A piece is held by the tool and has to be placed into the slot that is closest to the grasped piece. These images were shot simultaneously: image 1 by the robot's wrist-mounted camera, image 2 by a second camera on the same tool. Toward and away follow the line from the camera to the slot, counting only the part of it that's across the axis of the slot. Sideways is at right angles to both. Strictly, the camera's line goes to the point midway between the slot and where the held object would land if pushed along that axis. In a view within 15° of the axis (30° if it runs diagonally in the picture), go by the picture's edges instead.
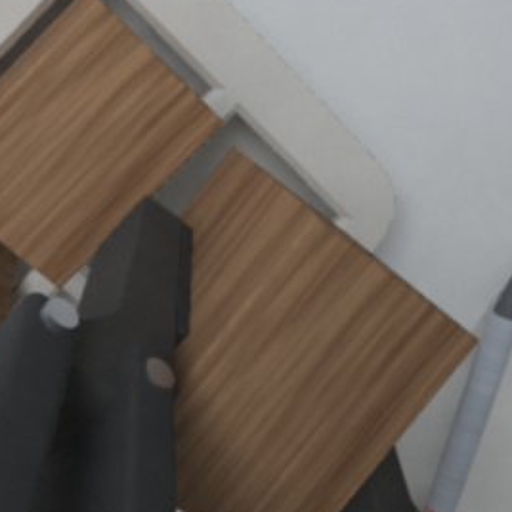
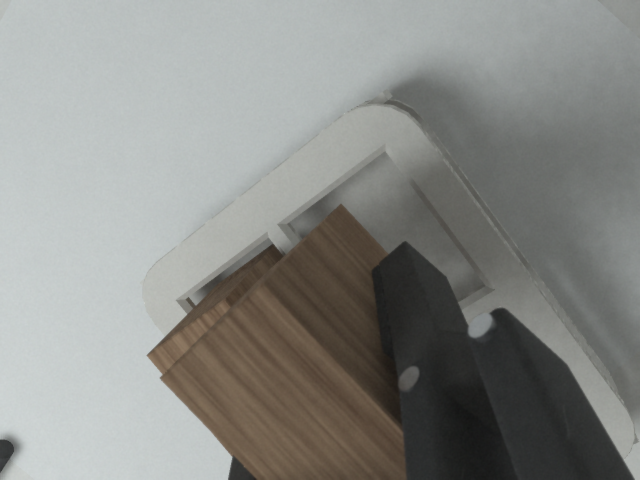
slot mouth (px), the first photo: (217, 243)
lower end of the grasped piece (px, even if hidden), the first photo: (226, 274)
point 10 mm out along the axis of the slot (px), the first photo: (225, 257)
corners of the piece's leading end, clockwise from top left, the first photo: (233, 148), (345, 234), (219, 393), (103, 316)
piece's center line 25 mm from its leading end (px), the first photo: (252, 319)
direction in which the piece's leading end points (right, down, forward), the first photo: [-0.17, -0.21, 0.96]
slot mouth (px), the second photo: (383, 256)
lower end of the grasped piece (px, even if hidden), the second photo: (357, 300)
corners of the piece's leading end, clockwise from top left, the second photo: (264, 276), (341, 205), (455, 327), (371, 388)
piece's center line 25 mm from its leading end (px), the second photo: (334, 342)
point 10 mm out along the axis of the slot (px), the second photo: (380, 267)
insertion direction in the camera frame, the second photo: [0.20, -0.29, 0.93]
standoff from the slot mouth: 29.0 mm
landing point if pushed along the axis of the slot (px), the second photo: (370, 265)
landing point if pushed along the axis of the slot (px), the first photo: (202, 229)
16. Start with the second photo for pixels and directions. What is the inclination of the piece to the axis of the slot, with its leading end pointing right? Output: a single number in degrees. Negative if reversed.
4
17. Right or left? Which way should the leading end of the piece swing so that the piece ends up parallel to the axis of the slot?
left
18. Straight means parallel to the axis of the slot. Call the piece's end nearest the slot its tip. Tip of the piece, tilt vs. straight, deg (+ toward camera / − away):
2°
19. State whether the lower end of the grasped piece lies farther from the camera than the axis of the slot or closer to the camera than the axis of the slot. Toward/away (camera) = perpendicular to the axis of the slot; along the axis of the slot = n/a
farther
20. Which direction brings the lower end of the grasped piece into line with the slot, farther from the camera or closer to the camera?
closer
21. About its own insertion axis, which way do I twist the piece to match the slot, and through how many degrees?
Clockwise, through 7 degrees.
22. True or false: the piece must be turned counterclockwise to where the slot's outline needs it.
False
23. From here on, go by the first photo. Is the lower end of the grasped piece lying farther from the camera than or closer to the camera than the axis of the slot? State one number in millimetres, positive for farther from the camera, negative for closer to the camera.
-5.1
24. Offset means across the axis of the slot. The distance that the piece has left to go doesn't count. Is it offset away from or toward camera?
Toward
